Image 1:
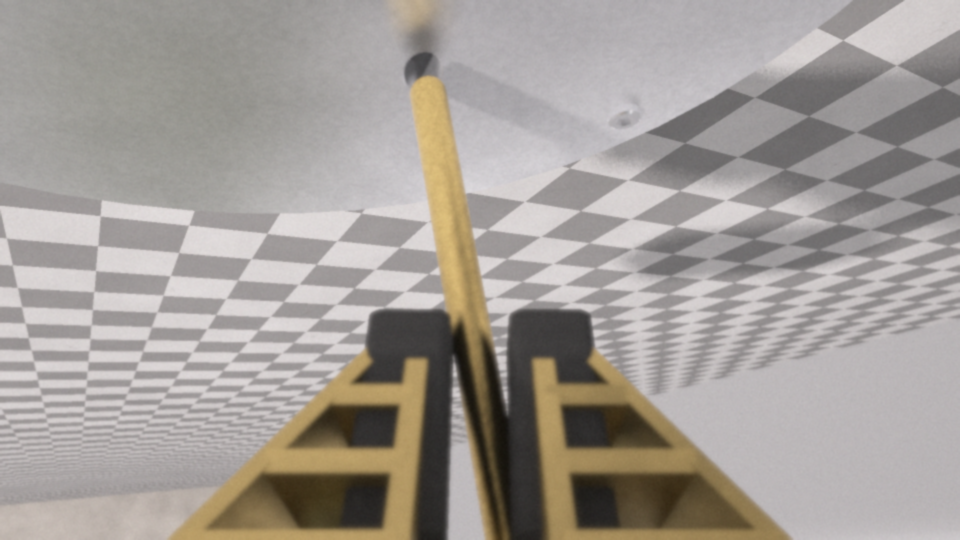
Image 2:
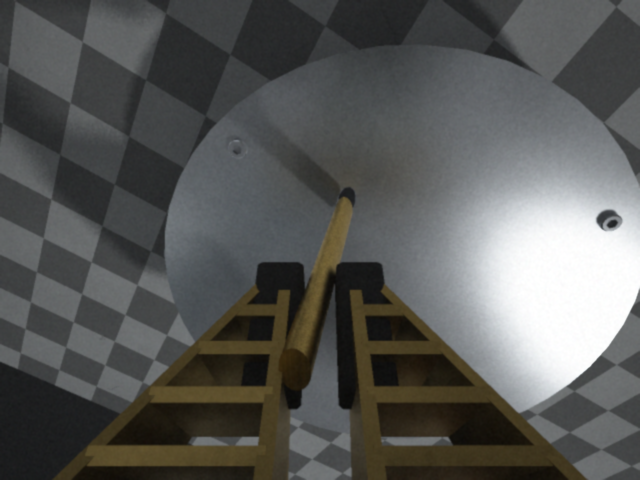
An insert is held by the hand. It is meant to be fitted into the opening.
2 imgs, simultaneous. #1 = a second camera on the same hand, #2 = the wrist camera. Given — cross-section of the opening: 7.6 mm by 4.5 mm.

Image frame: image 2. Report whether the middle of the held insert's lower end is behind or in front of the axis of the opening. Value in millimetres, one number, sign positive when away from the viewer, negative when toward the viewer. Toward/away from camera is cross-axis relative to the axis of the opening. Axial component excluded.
1.1

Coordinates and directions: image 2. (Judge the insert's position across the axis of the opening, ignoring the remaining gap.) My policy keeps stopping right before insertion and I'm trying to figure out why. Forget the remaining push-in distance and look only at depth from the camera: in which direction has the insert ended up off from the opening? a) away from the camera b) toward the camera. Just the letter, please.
a

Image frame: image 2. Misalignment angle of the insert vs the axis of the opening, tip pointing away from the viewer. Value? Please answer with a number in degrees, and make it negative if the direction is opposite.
1

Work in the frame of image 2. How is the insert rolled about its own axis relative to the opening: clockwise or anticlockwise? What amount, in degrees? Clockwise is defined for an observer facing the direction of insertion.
anticlockwise, 9 degrees

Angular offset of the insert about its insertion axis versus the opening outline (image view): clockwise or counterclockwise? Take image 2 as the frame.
counterclockwise

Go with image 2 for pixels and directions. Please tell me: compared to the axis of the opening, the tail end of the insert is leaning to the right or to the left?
left
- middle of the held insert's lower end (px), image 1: [428, 95]
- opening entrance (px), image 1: [422, 74]
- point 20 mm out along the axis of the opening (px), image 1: [437, 223]
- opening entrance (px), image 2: [346, 201]
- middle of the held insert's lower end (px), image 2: [343, 210]
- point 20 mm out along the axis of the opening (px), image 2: [342, 237]
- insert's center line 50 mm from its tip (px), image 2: [299, 356]
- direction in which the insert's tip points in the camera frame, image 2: [0.18, -0.46, 0.87]
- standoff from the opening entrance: 3.8 mm
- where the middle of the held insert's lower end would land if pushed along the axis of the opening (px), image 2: [344, 204]
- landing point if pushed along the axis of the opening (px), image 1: [425, 68]

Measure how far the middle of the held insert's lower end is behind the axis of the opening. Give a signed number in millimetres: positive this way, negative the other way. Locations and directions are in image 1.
-1.1

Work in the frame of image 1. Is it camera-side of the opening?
Yes.

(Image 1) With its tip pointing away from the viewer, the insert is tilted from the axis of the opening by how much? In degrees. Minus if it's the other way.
-1
